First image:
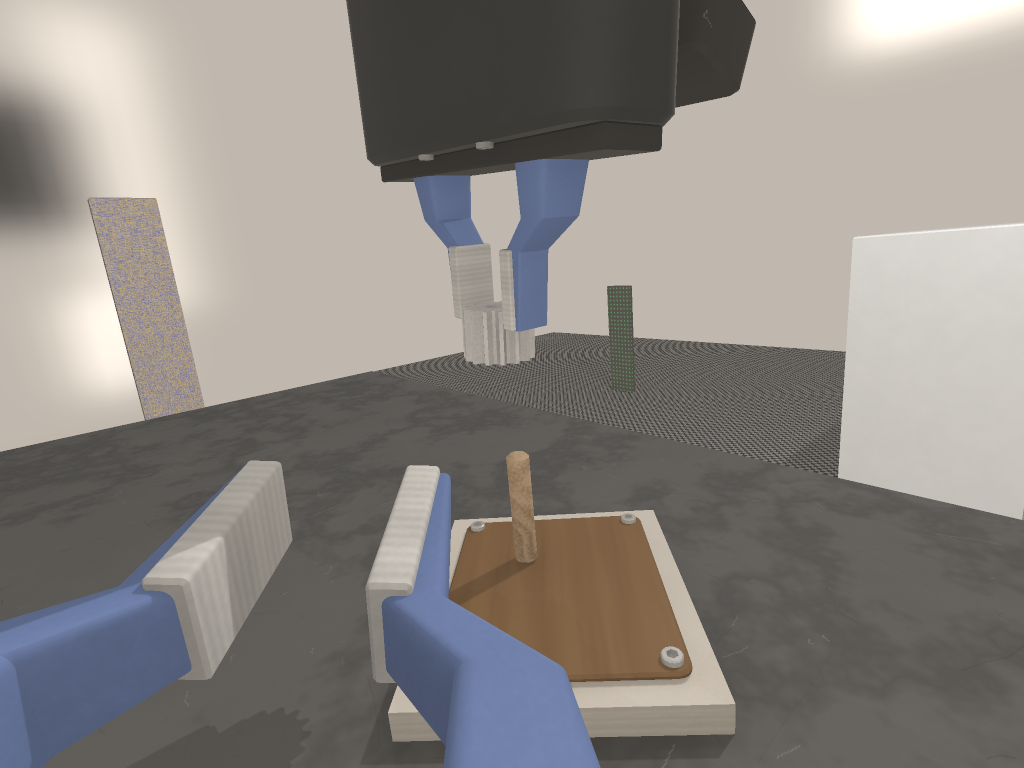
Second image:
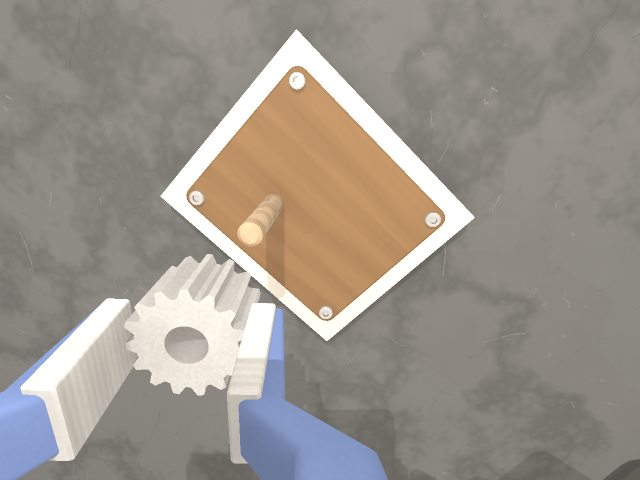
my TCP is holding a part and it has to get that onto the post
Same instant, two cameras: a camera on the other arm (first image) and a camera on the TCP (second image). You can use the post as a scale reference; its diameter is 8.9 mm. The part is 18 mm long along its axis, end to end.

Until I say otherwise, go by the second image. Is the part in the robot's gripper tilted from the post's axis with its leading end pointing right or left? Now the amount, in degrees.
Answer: 5° left

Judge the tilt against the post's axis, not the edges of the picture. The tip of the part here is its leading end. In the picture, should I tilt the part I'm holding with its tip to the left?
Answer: No

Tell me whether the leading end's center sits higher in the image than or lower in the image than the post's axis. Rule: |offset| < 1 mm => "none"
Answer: Lower
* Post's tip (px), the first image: [517, 453]
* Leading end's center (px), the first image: [499, 356]
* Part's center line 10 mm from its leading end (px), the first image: [498, 329]
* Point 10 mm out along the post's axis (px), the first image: [515, 429]
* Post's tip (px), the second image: [249, 235]
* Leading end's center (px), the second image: [210, 301]
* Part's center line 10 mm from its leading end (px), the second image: [198, 323]
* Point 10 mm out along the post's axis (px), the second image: [241, 245]
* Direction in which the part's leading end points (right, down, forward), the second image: [0.00, -0.34, 0.94]
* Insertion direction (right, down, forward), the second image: [0.08, -0.34, 0.94]
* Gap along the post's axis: 0.039 m
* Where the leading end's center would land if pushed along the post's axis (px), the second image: [249, 246]
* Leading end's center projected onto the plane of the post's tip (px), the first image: [509, 457]
